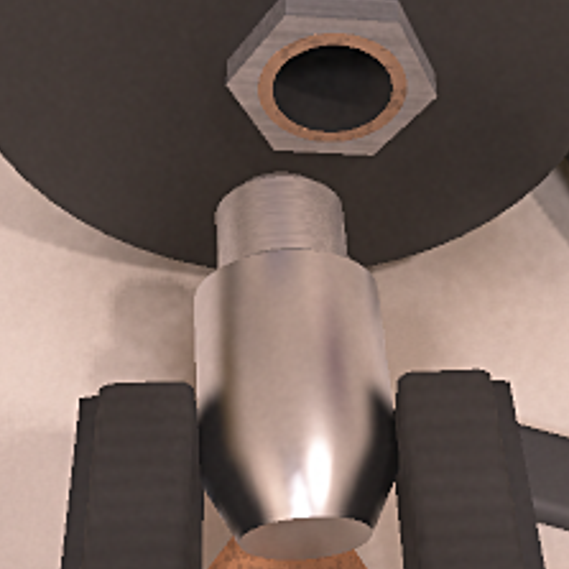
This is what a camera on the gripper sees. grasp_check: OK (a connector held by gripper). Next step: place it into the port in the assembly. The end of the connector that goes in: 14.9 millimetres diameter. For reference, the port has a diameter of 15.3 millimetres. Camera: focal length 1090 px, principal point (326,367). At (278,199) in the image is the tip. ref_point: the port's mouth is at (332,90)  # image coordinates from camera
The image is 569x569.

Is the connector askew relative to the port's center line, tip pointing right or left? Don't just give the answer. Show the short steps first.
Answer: Tip at (278,199)
30 mm back along its center line: (297,430)
If it were straight, that would be at (277,423)
The difference has a component of 19.5 px right
At about 9.48 px/mm, that's 19.5 / 9.48 = 2.1 mm
Its rear end leans asin(2.1 / 30) = 4° that way, so its tip points left
So: left

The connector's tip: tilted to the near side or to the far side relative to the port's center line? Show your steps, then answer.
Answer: If it were straight, the connector would be seen about 51° from end-on
It's seen about 54° from end-on
Its rear end leans 54 - 51 = 3° to the far side, so its tip points to the near side
So: near side

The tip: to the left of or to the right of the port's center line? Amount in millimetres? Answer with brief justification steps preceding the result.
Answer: Tip at (278,199), port at (332,90)
Gap along the axis ≈ 17.8 mm
Pushed straight in, it lands at (278,89)
Its miss has a component of 53.9 px left
Scale that way ≈ 7.86 px/mm
Offset = 53.9 / 7.86 = 6.9 mm
So: left, 6.9 mm

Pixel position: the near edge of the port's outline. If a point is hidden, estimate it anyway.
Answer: (333,44)

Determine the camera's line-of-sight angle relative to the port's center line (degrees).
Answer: 45°
